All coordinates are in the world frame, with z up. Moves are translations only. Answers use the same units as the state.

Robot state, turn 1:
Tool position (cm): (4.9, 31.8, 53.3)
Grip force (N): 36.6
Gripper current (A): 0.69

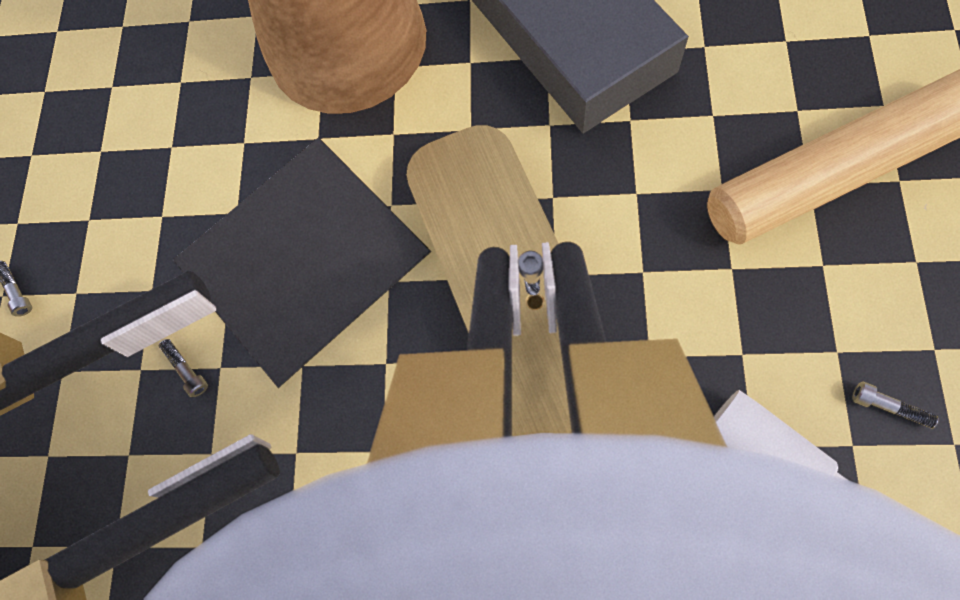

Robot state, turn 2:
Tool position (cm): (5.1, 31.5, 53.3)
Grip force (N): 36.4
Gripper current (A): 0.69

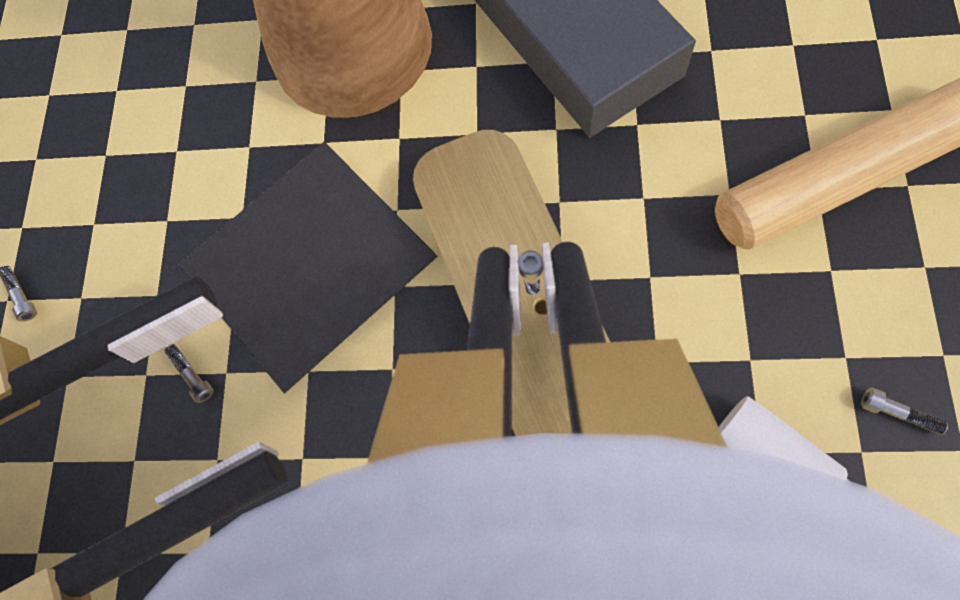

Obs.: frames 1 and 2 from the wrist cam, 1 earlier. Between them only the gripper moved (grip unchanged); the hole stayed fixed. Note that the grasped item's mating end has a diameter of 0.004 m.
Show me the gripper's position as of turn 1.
(4.9, 31.8, 53.3)

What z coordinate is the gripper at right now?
53.3 cm
